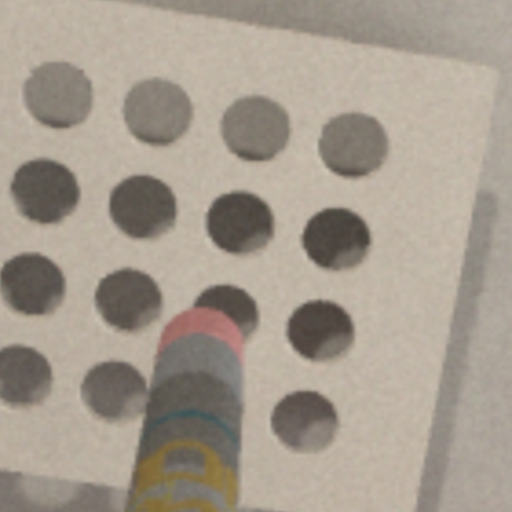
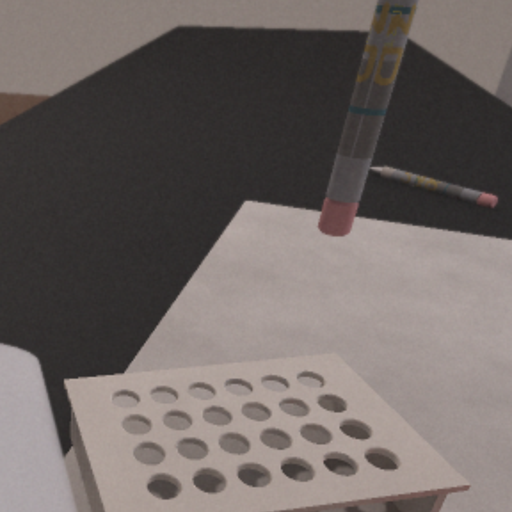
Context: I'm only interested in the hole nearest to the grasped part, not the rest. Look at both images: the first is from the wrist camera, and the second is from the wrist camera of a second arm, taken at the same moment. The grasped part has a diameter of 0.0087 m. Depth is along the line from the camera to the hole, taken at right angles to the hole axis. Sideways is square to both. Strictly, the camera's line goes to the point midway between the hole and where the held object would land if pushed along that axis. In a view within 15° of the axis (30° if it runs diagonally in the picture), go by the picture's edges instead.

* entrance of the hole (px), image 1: (239, 225)
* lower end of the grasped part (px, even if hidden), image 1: (201, 345)
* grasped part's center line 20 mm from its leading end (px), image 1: (194, 409)
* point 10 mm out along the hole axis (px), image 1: (234, 244)
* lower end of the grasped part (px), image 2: (332, 232)
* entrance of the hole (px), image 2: (294, 406)
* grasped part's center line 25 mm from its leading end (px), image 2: (358, 142)
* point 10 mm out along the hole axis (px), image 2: (300, 382)
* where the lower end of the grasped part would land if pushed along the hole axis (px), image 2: (289, 402)
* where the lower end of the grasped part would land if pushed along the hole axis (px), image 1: (238, 208)
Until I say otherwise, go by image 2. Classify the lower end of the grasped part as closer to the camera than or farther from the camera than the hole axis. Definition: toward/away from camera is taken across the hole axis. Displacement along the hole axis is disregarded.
farther
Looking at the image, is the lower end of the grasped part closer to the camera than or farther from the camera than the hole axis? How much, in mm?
2 mm farther
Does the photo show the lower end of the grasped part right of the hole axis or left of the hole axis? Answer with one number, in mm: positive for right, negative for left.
-2
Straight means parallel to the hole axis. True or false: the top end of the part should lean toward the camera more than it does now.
True
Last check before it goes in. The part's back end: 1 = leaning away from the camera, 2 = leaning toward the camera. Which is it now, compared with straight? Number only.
1
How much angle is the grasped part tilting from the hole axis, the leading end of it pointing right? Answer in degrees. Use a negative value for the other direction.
-1.3
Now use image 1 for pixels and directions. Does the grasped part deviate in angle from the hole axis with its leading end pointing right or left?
left
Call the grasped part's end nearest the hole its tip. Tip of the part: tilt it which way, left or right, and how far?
2.8° to the right
